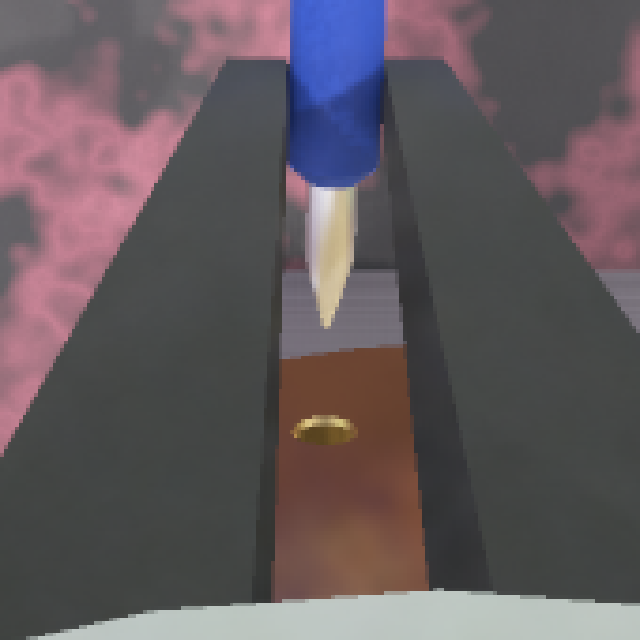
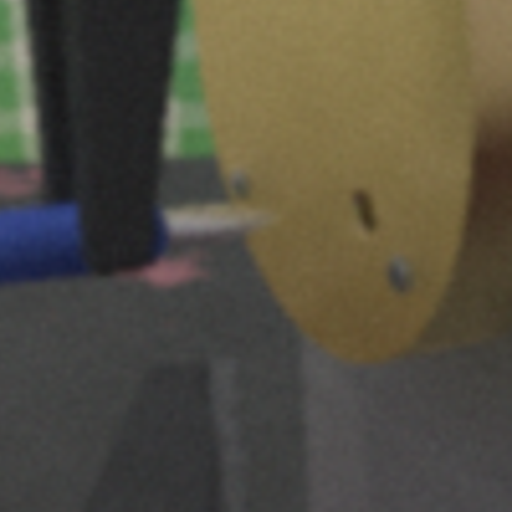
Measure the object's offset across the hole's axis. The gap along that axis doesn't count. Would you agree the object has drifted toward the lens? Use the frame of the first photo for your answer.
Yes

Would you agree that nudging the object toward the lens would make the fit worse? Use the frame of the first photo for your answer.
Yes

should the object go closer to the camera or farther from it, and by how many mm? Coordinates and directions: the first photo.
farther from the camera, 1.6 mm

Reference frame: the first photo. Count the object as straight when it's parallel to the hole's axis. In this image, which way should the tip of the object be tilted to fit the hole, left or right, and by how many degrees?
Right, 1.9 degrees

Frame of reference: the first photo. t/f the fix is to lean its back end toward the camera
false
